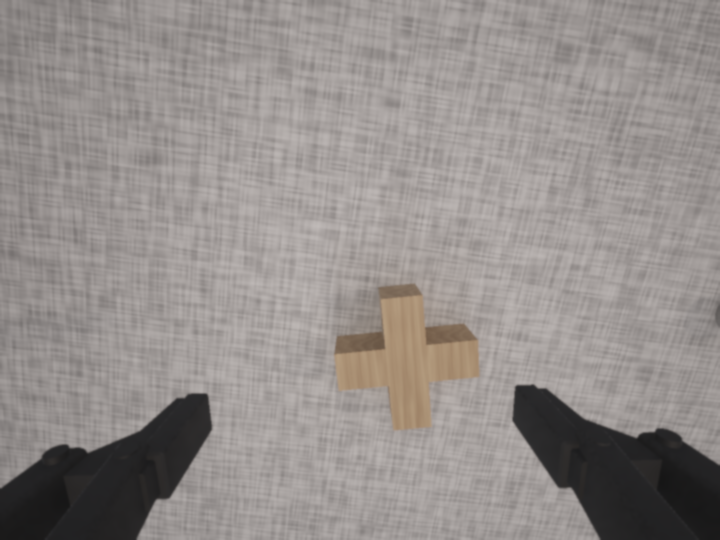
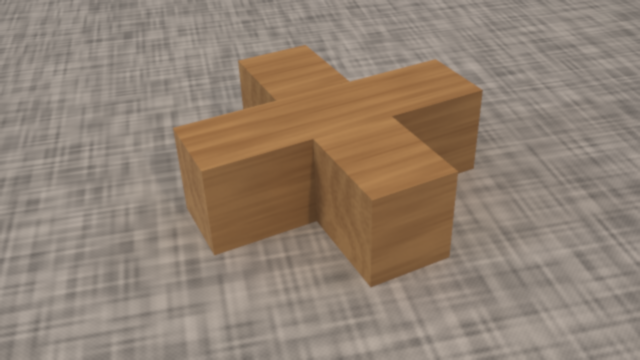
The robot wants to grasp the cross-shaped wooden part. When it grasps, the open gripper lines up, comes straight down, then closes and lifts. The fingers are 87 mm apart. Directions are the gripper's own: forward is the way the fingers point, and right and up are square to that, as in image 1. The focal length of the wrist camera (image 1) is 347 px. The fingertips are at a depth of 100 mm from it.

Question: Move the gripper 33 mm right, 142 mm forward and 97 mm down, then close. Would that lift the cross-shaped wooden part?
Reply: Yes.
